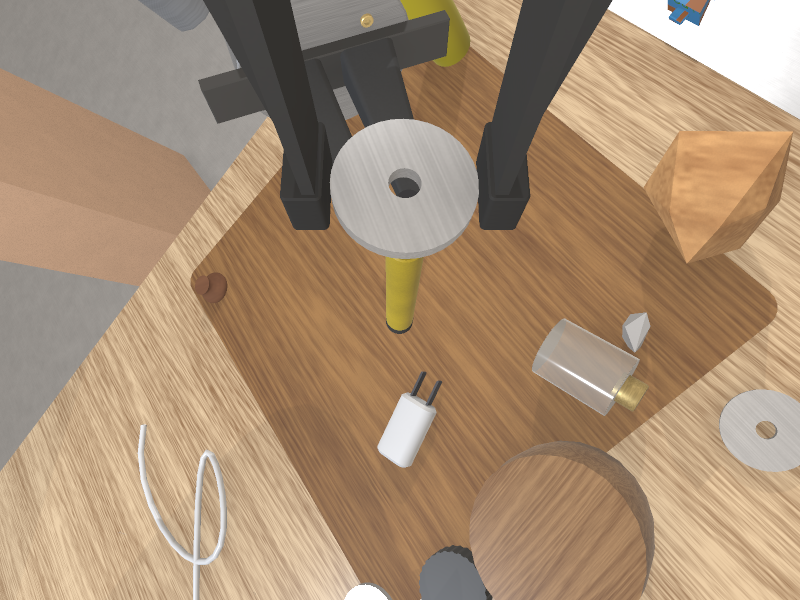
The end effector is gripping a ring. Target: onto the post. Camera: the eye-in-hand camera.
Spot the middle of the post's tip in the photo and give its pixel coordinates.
(409, 201)

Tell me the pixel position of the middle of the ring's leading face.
(403, 191)

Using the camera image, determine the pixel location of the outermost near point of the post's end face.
(408, 212)

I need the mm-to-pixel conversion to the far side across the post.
3.1

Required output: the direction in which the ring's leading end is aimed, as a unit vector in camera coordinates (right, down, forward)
[-0.05, 0.28, 0.96]

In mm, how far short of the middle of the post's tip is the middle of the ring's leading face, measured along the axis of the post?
5.6 mm

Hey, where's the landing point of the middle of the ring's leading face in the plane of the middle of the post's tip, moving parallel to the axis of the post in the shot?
(403, 201)

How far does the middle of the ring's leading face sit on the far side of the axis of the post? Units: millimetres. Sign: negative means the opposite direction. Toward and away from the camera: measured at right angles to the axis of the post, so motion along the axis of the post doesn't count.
-0.2

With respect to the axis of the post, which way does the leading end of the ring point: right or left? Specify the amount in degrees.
1.5 deg left

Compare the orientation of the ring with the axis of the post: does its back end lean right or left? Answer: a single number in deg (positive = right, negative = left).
1.5

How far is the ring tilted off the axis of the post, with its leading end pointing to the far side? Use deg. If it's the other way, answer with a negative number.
0.8

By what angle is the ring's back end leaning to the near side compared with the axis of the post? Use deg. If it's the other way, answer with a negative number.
0.8
